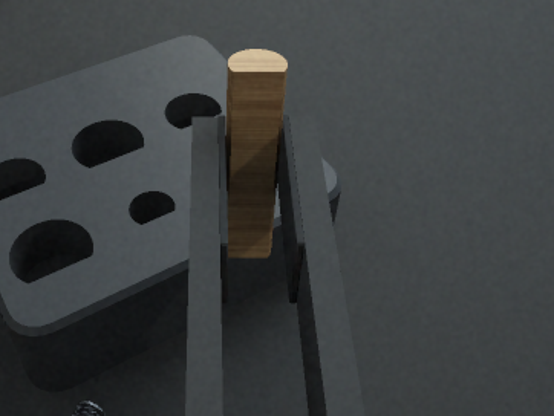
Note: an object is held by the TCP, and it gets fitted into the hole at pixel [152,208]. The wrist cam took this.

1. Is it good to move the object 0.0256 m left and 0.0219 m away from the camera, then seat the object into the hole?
No. Tilt the object's top 8° towards the camera, pivoting on its tip. Roll it 30° counterclockwise, as seen from its top. Then make that move, and push it straight in.
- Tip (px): [246, 247]
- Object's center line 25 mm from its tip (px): [251, 171]
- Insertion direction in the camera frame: [0.01, 0.69, 0.72]
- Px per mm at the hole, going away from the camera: 2.6
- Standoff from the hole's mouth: 0.0089 m
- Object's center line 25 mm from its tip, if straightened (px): [250, 181]
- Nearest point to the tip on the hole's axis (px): [150, 187]
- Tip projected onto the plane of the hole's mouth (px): [245, 267]
